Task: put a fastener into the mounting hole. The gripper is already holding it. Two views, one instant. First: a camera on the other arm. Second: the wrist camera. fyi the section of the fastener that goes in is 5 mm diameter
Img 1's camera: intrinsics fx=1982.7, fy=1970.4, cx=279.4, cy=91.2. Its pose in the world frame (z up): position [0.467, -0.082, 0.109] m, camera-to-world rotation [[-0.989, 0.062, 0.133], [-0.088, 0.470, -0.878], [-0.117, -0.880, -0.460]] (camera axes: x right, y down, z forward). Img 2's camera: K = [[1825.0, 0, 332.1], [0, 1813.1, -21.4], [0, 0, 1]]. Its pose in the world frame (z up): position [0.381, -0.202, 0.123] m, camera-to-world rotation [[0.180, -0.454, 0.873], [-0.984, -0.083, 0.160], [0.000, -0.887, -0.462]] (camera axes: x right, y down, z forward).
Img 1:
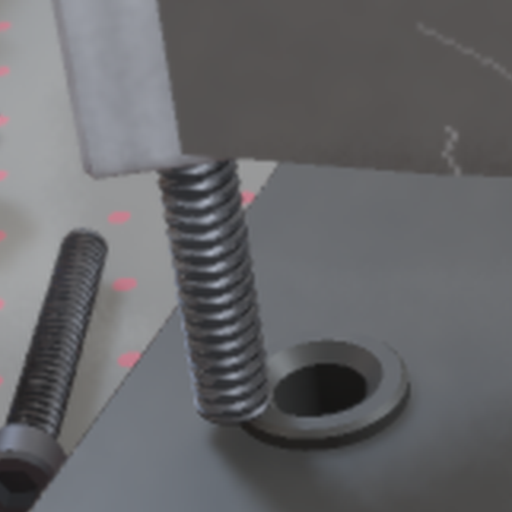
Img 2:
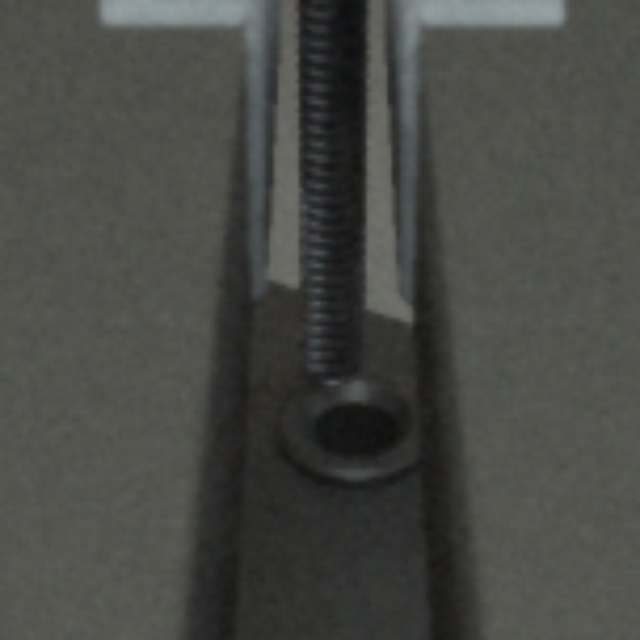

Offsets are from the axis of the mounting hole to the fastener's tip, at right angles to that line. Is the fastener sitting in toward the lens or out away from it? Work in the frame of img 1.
in

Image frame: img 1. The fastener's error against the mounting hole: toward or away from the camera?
Toward

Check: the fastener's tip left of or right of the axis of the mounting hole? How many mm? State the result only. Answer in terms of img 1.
5.6 mm left

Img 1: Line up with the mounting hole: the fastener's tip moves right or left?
right
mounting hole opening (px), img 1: (318, 377)
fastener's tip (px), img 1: (234, 404)
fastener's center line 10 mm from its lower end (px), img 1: (213, 272)
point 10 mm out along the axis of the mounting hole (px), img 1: (301, 247)
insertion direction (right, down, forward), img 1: [0.12, 0.88, 0.46]
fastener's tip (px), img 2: (332, 367)
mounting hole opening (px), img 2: (355, 418)
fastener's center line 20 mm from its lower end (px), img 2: (332, 144)
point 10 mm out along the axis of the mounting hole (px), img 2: (356, 308)
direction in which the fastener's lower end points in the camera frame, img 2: [0.00, 0.89, 0.46]
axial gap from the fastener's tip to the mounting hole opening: 0.1 mm
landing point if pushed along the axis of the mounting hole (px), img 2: (332, 368)
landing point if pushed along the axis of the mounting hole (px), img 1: (234, 406)
